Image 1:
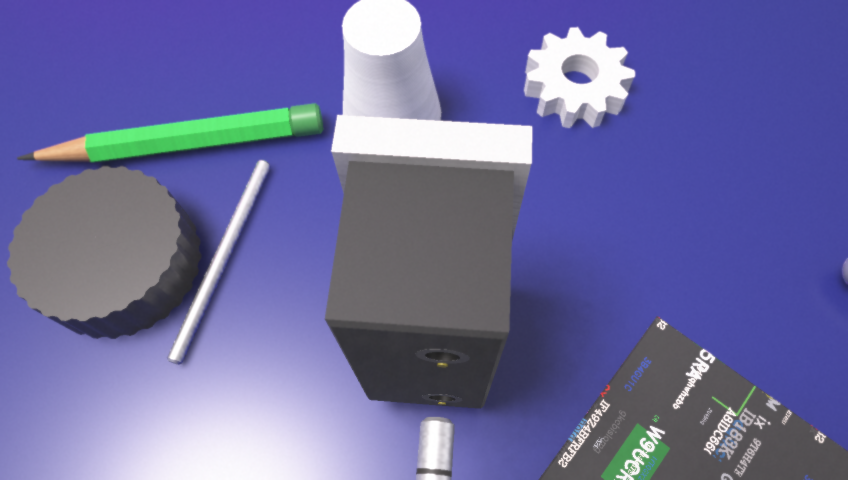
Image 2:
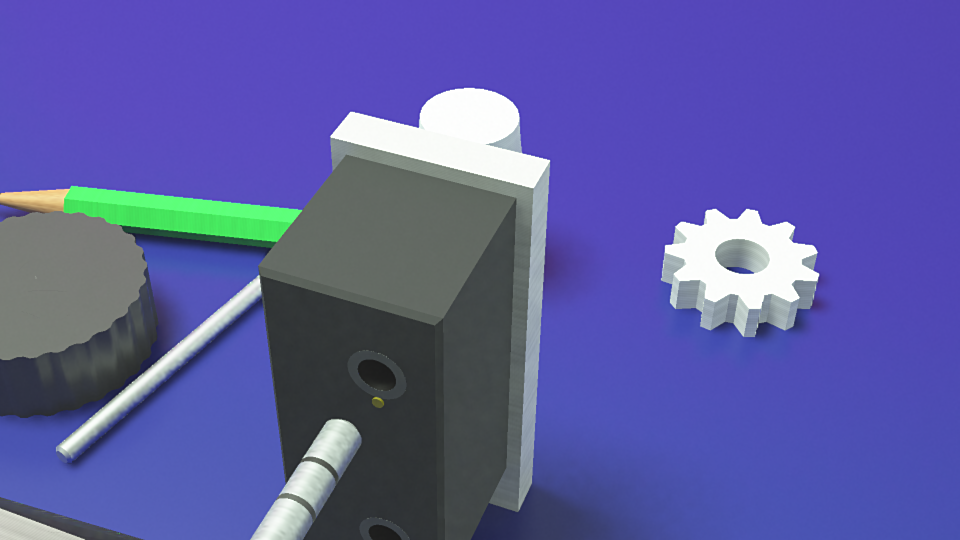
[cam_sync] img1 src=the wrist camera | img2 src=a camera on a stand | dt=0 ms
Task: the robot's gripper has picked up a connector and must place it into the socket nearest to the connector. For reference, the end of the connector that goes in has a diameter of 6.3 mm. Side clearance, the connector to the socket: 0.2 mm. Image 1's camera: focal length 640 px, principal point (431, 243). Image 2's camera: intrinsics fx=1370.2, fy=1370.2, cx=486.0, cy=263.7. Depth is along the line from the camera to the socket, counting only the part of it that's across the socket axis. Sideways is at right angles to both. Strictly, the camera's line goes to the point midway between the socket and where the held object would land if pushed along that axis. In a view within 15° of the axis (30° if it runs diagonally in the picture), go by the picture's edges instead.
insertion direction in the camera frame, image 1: [0.08, -0.91, 0.41]
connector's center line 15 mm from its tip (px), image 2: (301, 501)
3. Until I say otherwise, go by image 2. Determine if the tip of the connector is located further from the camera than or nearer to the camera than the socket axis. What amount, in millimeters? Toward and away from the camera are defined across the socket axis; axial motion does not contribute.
1.1 mm further
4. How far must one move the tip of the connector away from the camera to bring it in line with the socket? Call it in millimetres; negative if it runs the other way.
-1.1
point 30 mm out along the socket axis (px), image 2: (289, 513)
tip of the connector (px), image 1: (438, 418)
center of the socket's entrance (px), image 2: (376, 375)
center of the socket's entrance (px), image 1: (442, 356)
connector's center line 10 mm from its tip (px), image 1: (433, 476)
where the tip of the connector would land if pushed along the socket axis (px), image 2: (377, 380)
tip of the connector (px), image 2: (345, 430)
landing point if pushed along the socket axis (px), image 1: (442, 357)
